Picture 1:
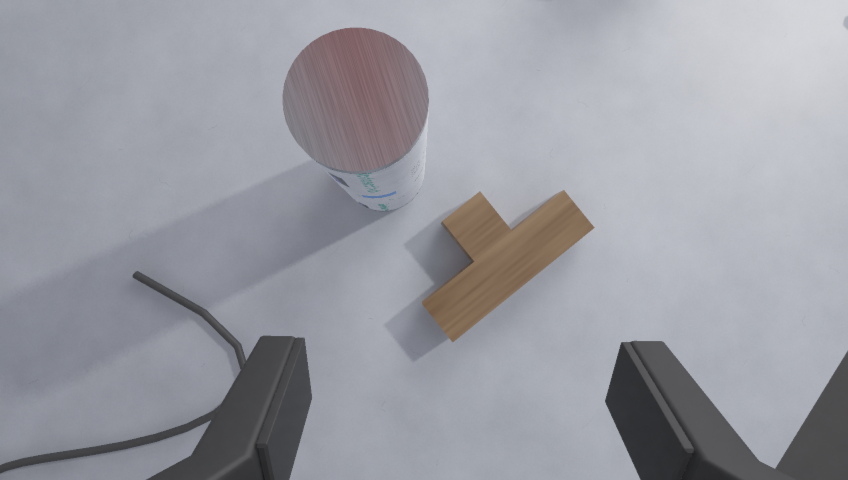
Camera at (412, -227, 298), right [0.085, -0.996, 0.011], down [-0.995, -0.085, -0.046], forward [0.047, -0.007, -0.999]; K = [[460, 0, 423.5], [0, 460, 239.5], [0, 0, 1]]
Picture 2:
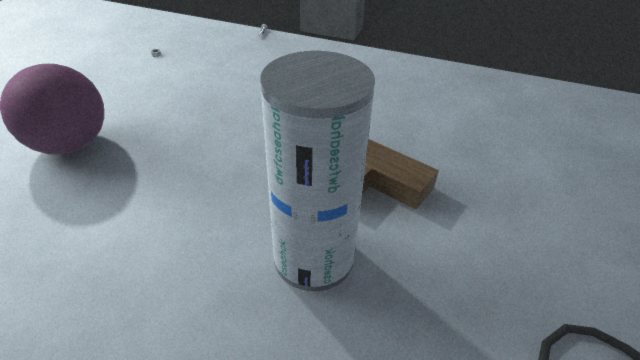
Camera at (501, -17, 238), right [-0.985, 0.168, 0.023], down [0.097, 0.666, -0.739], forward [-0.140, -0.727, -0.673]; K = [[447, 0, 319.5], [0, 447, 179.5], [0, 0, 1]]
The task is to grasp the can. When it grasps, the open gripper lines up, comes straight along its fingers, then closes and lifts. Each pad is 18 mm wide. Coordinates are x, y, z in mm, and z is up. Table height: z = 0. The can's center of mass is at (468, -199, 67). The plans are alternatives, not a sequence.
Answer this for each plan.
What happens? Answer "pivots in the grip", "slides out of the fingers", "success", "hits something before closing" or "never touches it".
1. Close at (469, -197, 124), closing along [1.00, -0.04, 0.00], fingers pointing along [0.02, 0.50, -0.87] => success
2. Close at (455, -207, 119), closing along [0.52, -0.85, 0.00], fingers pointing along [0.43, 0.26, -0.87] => success
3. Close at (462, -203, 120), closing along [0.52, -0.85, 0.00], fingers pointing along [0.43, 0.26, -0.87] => success
